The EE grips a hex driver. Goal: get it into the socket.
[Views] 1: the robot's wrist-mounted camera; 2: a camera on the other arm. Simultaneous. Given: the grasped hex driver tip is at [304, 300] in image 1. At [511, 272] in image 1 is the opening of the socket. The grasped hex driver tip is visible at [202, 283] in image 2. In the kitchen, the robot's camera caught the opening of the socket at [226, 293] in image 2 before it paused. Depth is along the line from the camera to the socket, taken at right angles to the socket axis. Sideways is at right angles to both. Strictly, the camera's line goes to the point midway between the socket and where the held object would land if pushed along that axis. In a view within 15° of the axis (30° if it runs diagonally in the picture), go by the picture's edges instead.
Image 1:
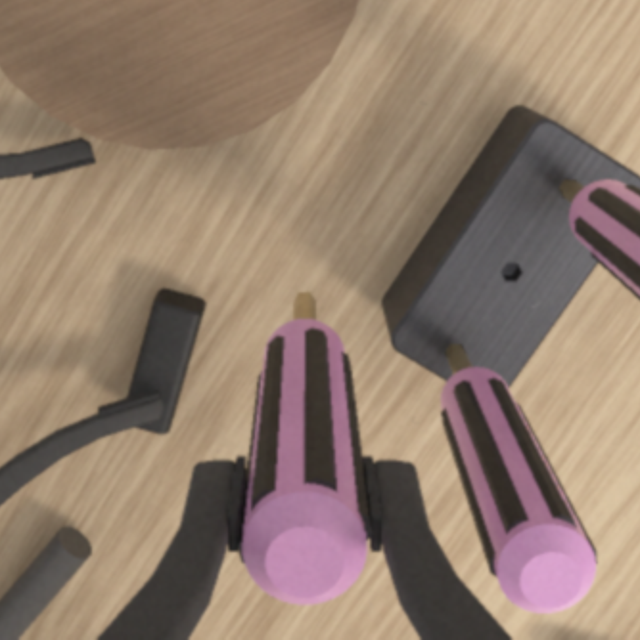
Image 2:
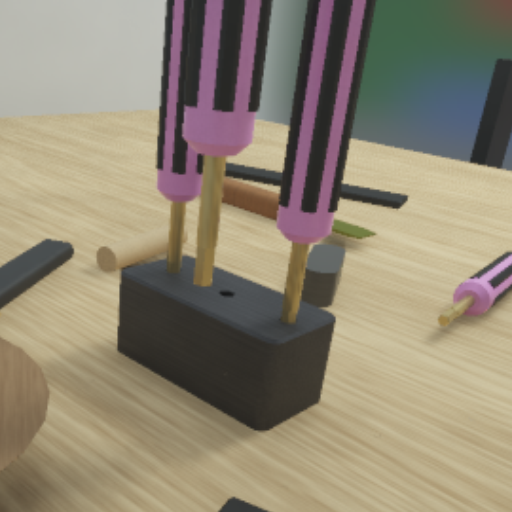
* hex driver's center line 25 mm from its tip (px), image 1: [304, 339]
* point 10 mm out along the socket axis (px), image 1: [520, 284]
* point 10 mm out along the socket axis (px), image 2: [230, 265]
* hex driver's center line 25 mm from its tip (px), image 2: [212, 183]
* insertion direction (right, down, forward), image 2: [-0.07, 0.90, 0.44]
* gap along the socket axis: 22 mm
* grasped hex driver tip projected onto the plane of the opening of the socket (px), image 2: [194, 363]
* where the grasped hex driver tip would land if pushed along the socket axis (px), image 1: [304, 273]

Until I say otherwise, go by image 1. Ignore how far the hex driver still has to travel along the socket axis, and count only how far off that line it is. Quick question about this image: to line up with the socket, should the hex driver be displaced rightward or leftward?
It should be displaced rightward.

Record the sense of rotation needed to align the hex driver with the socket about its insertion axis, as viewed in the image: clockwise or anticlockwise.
clockwise

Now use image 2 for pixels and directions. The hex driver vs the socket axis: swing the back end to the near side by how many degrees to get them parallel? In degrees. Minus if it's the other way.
0.0
